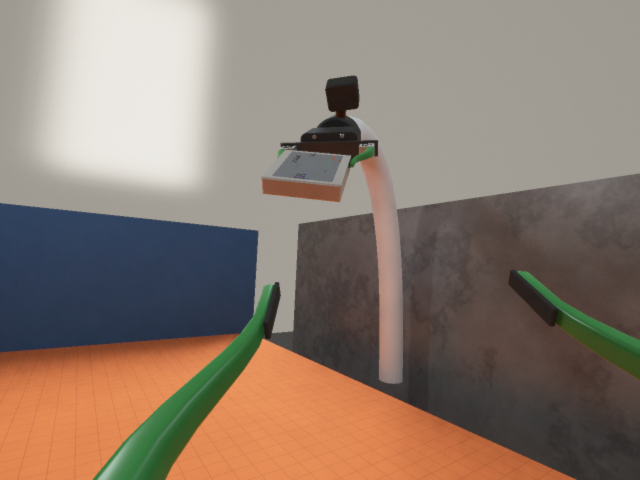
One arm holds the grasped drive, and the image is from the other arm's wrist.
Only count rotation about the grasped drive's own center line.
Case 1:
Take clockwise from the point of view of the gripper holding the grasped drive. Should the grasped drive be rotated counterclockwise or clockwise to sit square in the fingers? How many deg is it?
6.5° clockwise

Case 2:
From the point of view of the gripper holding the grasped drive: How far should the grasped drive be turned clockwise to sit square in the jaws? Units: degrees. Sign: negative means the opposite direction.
6.5

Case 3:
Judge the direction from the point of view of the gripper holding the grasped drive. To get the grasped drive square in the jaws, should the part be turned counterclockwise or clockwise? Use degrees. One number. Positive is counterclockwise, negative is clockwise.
-6.5

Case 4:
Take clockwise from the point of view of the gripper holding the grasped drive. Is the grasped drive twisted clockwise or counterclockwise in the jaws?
counterclockwise
